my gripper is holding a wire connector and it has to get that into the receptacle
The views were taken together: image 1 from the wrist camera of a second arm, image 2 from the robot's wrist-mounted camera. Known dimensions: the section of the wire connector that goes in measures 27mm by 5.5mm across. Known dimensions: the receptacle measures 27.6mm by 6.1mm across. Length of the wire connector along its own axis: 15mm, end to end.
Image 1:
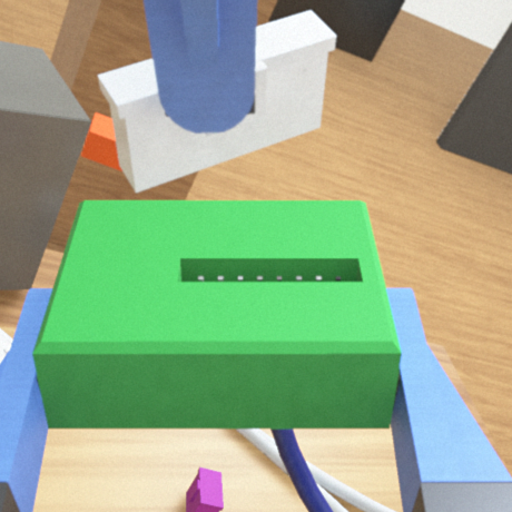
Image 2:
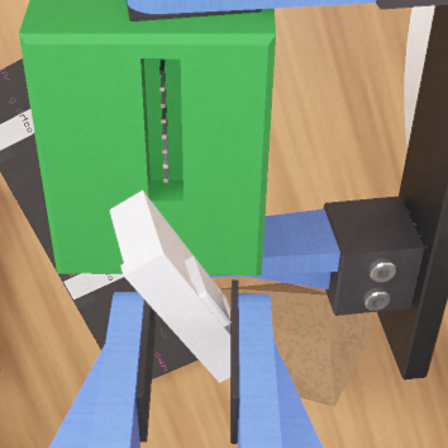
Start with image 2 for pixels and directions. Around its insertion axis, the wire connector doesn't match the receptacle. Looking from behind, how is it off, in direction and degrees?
Counter-clockwise by 27°
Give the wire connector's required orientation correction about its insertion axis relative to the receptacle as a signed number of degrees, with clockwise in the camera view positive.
27°
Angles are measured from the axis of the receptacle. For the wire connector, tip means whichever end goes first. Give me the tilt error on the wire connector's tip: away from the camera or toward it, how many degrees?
Away from the camera, 2°
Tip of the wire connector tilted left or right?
Left
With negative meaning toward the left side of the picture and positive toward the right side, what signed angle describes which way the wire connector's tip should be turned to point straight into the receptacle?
+15°
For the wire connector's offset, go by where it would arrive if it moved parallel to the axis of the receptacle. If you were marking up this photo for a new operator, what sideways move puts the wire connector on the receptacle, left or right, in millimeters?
Left, 3 mm
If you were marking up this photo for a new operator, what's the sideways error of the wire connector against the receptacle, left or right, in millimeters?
Right, 3 mm
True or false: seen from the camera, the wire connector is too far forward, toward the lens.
False
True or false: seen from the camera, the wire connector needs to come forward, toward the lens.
True
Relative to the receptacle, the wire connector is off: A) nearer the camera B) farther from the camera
B
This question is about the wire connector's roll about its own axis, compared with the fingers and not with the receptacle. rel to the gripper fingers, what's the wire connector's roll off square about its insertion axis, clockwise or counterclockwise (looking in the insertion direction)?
counterclockwise
